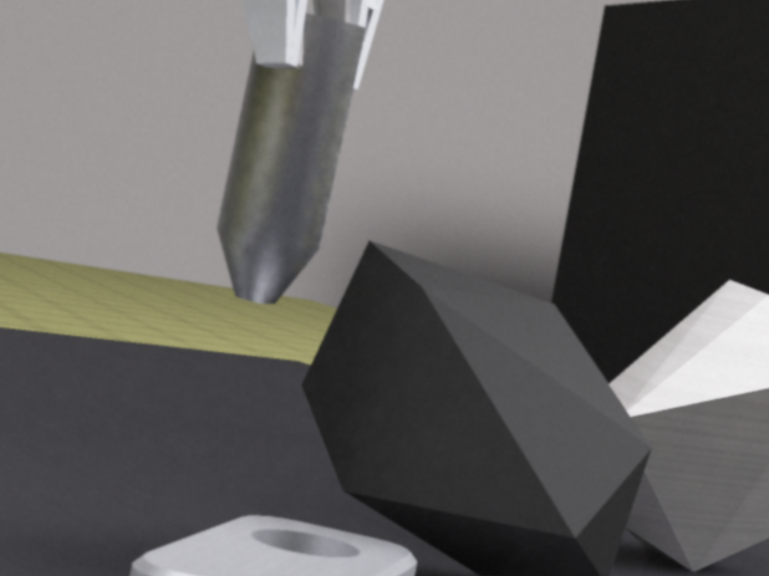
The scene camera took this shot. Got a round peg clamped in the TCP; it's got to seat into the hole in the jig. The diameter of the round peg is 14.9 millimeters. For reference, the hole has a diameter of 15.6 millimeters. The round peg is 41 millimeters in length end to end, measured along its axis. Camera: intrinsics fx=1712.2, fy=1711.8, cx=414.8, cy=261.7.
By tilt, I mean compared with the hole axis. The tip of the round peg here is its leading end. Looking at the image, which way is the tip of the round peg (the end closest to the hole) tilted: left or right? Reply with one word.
left
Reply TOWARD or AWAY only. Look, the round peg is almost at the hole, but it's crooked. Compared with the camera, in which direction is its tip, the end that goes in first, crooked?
AWAY
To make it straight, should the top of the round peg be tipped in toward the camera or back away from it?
It should be tipped 5 degrees back away from the camera.
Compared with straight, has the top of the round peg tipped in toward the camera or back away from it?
It has tipped 5 degrees in toward the camera.
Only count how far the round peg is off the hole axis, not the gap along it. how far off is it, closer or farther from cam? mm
farther, 4.9 mm
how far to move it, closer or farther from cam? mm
closer, 4.9 mm
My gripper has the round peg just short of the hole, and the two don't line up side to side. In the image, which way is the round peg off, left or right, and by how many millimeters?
Left, 13.0 mm
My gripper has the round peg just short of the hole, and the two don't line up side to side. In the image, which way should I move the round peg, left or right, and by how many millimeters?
Right, 13.0 mm
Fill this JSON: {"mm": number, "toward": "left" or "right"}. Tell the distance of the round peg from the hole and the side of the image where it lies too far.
{"mm": 13.0, "toward": "left"}
